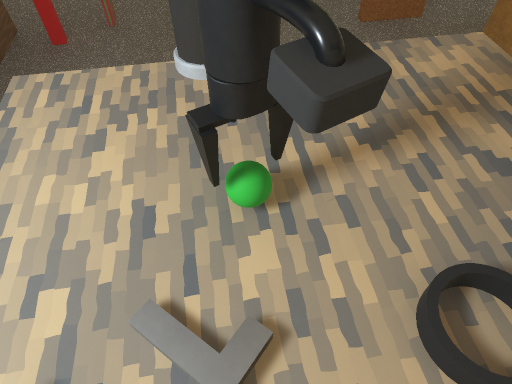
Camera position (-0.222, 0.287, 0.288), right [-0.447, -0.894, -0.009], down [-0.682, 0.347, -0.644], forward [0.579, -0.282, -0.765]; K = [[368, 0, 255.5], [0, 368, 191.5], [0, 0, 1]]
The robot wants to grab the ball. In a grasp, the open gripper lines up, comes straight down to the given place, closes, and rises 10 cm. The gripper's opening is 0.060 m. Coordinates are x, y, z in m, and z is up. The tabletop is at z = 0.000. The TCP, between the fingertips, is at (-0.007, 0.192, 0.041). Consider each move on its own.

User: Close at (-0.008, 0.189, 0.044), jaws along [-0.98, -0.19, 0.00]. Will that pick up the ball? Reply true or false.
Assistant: false

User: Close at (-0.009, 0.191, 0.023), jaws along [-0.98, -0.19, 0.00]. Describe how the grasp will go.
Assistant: It's held firmly, and lifts cleanly.

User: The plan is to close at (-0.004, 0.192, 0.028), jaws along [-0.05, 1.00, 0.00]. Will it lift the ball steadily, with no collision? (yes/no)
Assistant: yes

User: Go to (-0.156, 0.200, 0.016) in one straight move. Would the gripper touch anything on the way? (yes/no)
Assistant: no
